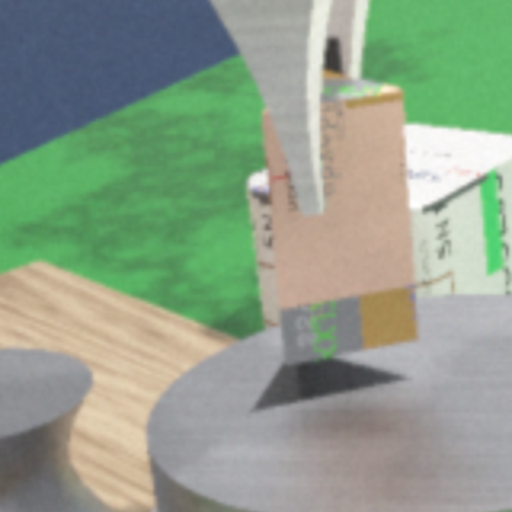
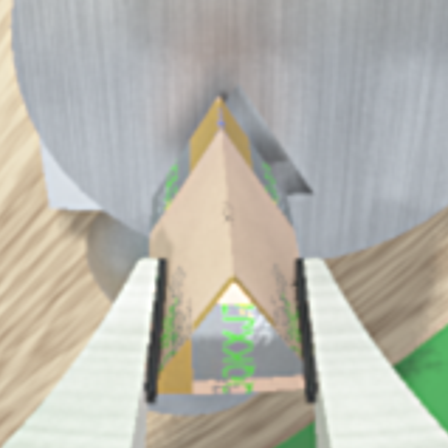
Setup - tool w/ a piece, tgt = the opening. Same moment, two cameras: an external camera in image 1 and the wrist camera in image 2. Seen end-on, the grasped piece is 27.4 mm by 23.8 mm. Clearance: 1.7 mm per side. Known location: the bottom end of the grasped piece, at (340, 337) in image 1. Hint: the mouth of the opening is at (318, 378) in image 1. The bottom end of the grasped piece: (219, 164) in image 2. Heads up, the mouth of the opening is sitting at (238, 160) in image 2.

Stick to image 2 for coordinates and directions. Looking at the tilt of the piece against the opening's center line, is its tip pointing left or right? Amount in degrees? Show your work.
Tip at (219, 164)
50 mm back along its center line: (233, 352)
If it were straight, that would be at (219, 361)
The difference has a component of 13.9 px right
At about 6.9 px/mm, that's 13.9 / 6.9 = 2.0 mm
Its back end leans asin(2.0 / 50) = 2° that way, so its tip points left
Final answer: 2° left
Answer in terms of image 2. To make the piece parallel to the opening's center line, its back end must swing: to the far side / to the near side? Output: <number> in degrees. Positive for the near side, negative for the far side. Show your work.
If it were straight, the piece would be seen about 37° from end-on
It's seen about 34° from end-on
Its back end leans 37 - 34 = 3° to the near side, so its tip points to the far side
Final answer: -3
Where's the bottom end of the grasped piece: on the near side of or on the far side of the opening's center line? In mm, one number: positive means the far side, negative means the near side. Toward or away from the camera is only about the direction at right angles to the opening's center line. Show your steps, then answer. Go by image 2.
Image 2: tip at (219, 164), opening at (238, 160)
Image 1: tip at (340, 337), opening at (318, 378)
Let g be the gap along the axis, d the offset away from image 2's camera, and s the offset to the right in image 2
s ≈ -3.8 mm
In image 2 it looks 0.6 mm out along the axis: 0.59 g + 0.8 d + 0.02 s = 0.6
In image 1 it looks 7.6 mm out along the axis: 0.92 g + 0.11 d - 0.37 s = 7.6
Solving: g = 7.3 mm, d = -4.5 mm
Final answer: -4.5
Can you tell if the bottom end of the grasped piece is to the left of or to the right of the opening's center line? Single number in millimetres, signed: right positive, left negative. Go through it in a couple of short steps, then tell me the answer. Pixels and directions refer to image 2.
Tip at (219, 164), opening at (238, 160)
Gap along the axis ≈ 7.2 mm
Pushed straight in, it lands at (219, 143)
Its miss has a component of 18.3 px left
Scale that way ≈ 4.8 px/mm
Offset = 18.3 / 4.8 = 3.8 mm
Final answer: -3.8
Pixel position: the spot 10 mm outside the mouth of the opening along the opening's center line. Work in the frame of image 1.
(313, 331)
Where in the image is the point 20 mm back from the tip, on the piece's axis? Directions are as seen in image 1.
(333, 243)
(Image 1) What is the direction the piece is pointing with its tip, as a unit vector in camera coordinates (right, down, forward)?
[0.08, 0.87, 0.49]
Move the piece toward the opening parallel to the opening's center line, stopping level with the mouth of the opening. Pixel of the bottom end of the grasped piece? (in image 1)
(344, 370)
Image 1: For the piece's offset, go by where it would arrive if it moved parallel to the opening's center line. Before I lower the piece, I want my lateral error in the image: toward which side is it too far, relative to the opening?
The right.
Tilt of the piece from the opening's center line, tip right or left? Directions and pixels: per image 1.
left
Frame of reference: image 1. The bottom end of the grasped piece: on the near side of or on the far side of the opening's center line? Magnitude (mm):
2.4 mm to the far side
